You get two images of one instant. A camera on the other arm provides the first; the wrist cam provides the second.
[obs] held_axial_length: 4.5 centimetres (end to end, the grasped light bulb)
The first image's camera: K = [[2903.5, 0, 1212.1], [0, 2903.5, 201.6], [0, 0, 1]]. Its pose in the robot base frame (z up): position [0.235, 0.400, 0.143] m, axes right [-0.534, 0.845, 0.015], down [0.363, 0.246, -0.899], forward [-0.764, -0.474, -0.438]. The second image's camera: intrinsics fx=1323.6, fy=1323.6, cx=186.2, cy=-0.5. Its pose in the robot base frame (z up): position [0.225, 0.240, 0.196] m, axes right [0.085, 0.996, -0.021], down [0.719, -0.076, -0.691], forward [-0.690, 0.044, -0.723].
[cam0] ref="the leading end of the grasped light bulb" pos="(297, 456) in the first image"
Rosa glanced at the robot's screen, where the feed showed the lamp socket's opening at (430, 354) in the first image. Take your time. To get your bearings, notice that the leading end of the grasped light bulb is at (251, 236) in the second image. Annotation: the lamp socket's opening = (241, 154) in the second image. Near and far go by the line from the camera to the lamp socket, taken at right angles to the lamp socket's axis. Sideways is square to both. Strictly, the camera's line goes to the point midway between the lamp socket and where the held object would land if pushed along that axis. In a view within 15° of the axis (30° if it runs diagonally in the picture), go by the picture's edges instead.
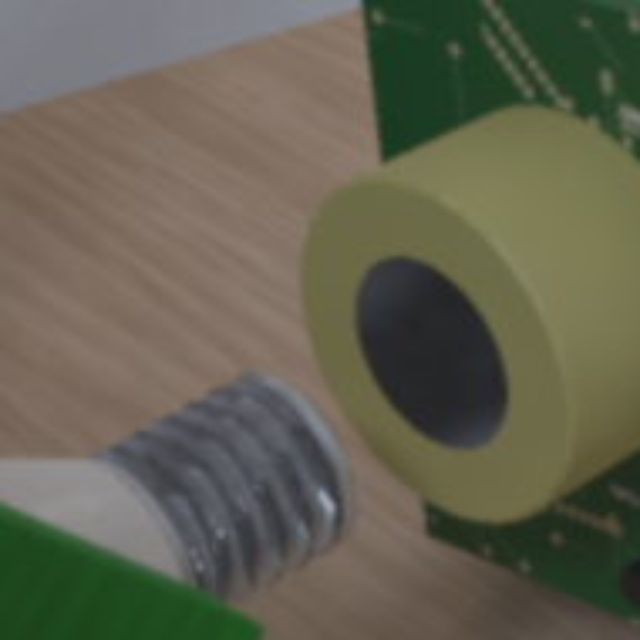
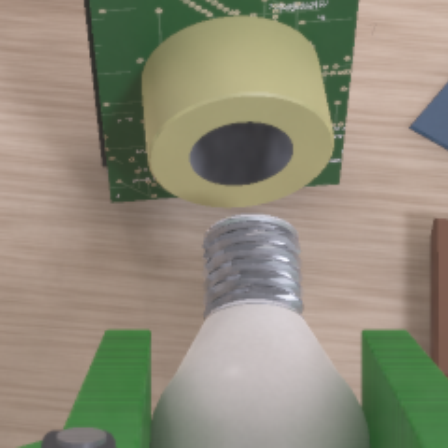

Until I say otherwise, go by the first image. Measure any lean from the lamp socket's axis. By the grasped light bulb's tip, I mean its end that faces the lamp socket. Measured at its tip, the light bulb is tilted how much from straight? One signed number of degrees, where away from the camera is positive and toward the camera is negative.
-6.3°

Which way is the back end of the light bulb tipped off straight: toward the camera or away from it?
The back end is tipped away from the camera.

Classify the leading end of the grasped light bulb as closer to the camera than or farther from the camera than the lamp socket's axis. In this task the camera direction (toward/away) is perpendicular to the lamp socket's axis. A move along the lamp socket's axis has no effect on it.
Farther

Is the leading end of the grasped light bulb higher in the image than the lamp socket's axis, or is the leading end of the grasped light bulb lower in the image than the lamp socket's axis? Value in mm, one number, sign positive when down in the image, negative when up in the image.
1.8

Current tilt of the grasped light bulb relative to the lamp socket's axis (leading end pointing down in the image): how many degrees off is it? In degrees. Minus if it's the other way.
-0.2

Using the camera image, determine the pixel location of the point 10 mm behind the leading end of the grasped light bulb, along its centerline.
(175, 525)

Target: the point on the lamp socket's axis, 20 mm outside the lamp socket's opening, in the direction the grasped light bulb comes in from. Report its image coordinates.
(211, 473)

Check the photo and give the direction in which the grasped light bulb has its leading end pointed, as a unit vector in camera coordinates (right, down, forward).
[0.60, -0.40, 0.69]

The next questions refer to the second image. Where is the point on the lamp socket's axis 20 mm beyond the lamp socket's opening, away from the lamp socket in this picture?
(258, 271)

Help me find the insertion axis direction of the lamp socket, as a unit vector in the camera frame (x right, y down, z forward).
[-0.08, -0.72, 0.69]

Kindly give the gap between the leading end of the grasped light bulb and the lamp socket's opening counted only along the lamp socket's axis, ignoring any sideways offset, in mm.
12.8 mm

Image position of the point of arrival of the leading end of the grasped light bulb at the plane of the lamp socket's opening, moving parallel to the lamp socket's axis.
(240, 164)

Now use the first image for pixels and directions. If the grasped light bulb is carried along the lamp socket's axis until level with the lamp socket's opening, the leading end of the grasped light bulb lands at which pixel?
(432, 381)
